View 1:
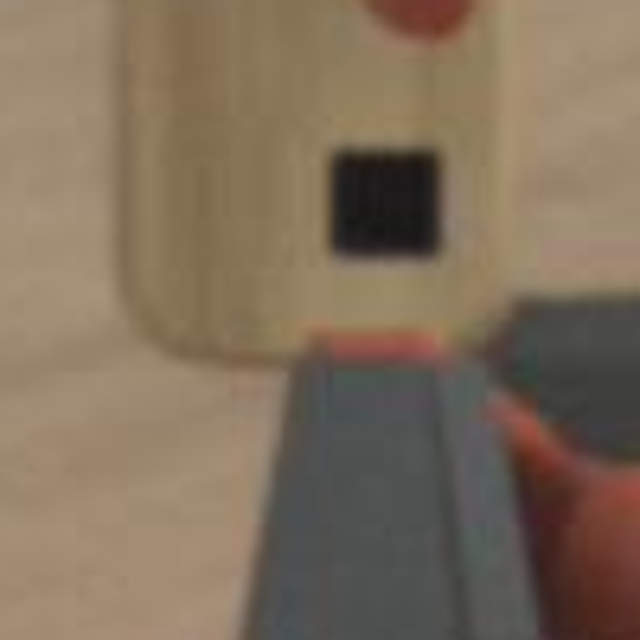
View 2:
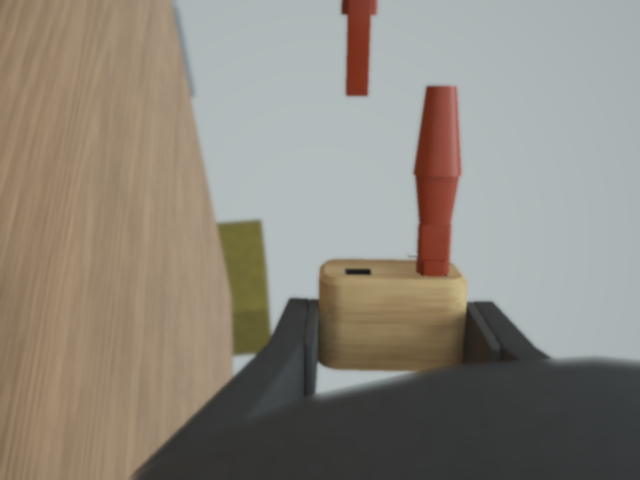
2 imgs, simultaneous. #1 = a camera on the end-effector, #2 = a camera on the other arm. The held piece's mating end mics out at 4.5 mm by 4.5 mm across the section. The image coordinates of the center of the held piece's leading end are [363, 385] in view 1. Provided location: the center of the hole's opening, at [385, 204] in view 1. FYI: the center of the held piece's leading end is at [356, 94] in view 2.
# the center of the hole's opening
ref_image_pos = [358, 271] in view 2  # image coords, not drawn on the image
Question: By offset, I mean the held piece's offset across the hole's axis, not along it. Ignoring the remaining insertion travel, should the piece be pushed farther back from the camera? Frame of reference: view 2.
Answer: No.
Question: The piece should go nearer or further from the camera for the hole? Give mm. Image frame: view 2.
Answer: Nearer, 3 mm.
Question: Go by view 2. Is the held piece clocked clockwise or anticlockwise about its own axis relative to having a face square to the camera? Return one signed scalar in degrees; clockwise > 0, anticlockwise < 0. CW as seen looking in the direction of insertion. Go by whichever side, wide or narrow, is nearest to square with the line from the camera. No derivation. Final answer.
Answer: -2
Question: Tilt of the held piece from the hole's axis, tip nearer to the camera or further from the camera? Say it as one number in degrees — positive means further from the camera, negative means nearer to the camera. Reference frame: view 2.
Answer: 11
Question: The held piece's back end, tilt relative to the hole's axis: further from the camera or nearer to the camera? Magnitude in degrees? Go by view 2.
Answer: Nearer, 11 deg
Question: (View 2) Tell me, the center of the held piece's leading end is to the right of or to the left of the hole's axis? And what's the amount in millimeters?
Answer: Left, 1 mm
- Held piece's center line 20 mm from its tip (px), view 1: [500, 507]
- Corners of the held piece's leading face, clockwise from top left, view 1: [305, 330], [420, 325], [420, 440], [306, 446]
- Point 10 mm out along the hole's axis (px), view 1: [396, 241]
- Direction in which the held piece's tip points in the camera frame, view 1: [-0.17, -0.06, 0.98]
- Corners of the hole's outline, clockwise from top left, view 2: [345, 268], [369, 268], [371, 275], [345, 274]
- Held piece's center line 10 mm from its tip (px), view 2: [358, 42]
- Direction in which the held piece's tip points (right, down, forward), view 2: [-0.01, 0.92, 0.38]
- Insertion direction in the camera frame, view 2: [-0.01, 0.98, 0.20]
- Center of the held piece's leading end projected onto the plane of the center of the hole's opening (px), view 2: [352, 268]
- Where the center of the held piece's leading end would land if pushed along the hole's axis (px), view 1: [329, 225]
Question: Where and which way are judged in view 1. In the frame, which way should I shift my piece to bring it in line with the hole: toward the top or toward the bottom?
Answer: top
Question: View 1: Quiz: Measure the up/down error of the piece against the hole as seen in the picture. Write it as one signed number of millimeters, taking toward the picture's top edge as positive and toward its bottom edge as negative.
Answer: -1 mm
